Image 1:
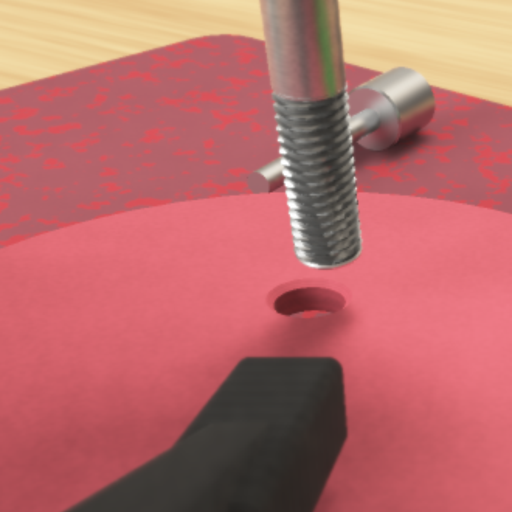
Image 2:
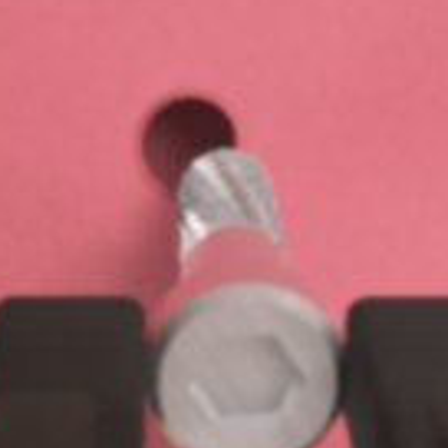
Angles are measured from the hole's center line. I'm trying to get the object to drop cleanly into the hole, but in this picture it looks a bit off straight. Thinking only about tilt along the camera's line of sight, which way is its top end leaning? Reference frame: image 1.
Toward the camera

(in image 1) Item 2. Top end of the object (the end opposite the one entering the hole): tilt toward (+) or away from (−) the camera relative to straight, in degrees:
7.5°

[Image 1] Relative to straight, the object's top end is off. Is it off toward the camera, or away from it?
toward

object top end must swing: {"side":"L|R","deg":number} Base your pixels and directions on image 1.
{"side":"R","deg":2.4}

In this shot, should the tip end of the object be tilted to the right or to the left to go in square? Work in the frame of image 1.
It should be tilted to the left.

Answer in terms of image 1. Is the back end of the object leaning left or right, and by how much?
Left, 2.4°

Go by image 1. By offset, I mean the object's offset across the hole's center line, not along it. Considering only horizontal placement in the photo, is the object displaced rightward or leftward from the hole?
It's displaced rightward.

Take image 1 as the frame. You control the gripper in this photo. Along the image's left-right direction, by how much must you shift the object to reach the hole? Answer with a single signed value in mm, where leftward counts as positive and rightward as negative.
+3 mm

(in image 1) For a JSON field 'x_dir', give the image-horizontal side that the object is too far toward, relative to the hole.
right

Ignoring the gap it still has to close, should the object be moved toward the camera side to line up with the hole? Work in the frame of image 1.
No

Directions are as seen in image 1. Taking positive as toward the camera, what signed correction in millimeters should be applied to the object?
-3 mm

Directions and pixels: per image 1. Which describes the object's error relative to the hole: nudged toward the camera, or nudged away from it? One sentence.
It's nudged toward the camera.
